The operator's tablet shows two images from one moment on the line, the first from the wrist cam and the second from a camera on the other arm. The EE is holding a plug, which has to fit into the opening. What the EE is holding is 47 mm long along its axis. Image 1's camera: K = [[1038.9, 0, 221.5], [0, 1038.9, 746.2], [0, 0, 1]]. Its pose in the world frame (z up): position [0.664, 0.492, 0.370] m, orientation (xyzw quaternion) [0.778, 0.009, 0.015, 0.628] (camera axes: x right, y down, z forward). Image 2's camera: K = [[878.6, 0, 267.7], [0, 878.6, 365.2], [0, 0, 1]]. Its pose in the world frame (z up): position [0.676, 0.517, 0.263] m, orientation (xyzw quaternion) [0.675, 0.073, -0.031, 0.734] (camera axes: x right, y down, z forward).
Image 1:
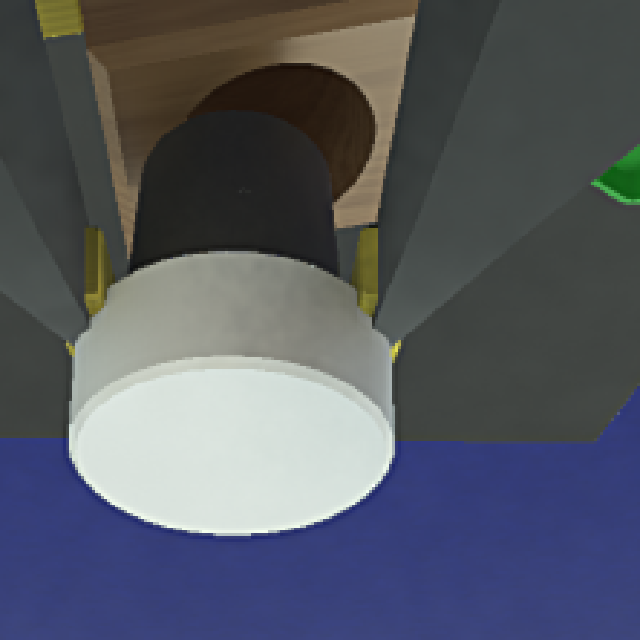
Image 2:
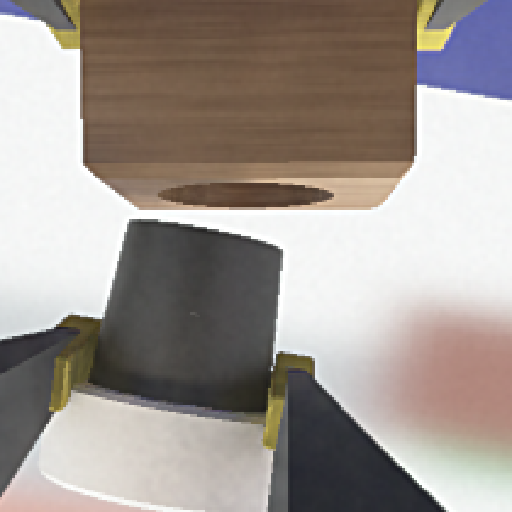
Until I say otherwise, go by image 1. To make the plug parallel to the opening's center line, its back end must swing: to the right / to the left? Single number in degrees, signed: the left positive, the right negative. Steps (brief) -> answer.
Leading end at [235, 191]
30 mm back along its center line: [232, 361]
If it were straight, that would be at [269, 361]
The difference has a component of 35.6 px to the left
At about 6.92 px/mm, that's 35.6 / 6.92 = 5.1 mm
Its back end leans asin(5.1 / 30) = 10° that way, so its leading end points to the right
Final answer: -10
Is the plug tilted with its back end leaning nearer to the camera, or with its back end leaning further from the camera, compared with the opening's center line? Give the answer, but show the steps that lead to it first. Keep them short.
If it were straight, the plug would be seen about 49° from end-on
It's seen about 46° from end-on
Its back end leans 49 - 46 = 3° nearer to the camera, so its leading end points further from the camera
Final answer: Nearer
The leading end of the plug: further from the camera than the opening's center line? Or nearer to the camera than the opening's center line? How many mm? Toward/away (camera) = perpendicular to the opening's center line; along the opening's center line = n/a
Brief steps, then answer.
Image 1: leading end at [235, 191], opening at [272, 155]
Image 2: leading end at [206, 236], opening at [245, 196]
Let g be the gap along the axis, d the offset away from image 1's camera, and s the offset to the right in image 1
s ≈ -6.7 mm
In image 1 it looks 3.1 mm out along the axis: 0.74 g + 0.68 d + 0.02 s = 3.1
In image 2 it looks 7.3 mm out along the axis: 0.99 g + 0.14 d - 0.03 s = 7.3
Solving: g = 7.7 mm, d = -3.6 mm
Final answer: 3.6 mm nearer
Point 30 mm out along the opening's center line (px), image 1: [307, 319]
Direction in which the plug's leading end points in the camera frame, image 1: [0.02, -0.96, 0.27]
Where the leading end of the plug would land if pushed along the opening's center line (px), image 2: [206, 194]
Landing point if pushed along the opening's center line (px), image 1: [227, 149]
